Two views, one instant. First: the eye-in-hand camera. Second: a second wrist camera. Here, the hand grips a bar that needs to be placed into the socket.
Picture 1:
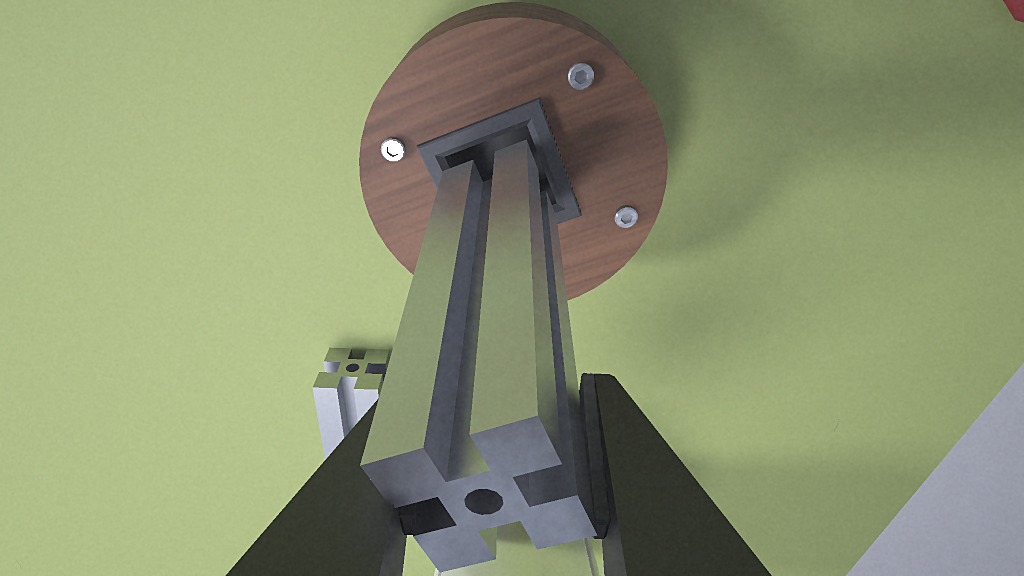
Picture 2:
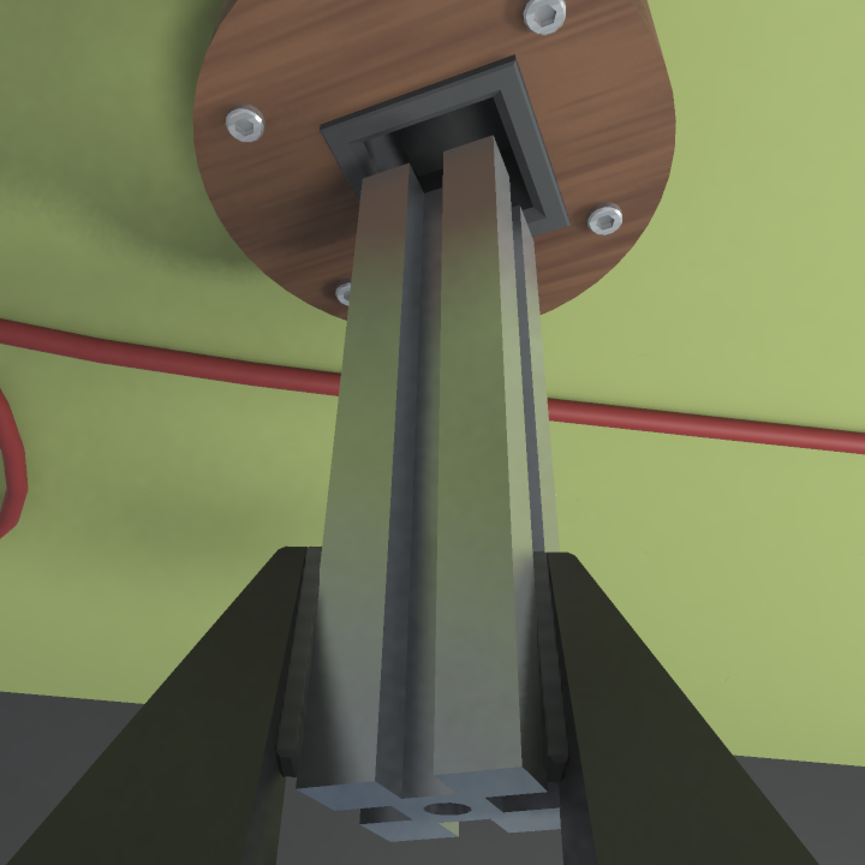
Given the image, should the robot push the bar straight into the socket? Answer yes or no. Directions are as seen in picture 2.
Yes. It's lined up and straight, so slide it straight in.
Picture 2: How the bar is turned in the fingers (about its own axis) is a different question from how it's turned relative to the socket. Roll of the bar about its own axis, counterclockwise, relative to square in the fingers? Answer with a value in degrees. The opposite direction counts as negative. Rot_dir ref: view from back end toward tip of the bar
+22
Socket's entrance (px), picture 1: (501, 183)
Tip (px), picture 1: (500, 195)
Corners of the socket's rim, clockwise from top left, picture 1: (443, 159), (527, 127), (557, 206), (478, 233)
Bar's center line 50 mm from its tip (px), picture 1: (493, 320)
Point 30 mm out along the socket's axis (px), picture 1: (498, 241)
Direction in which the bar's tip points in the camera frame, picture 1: [0.01, -0.53, 0.85]
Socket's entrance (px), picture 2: (450, 181)
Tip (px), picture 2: (451, 211)
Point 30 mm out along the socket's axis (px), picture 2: (450, 318)
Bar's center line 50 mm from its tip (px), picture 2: (449, 486)
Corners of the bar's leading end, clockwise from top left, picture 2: (362, 178), (493, 135), (533, 241), (415, 275)
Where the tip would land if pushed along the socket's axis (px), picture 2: (451, 182)
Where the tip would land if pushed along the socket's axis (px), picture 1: (501, 182)
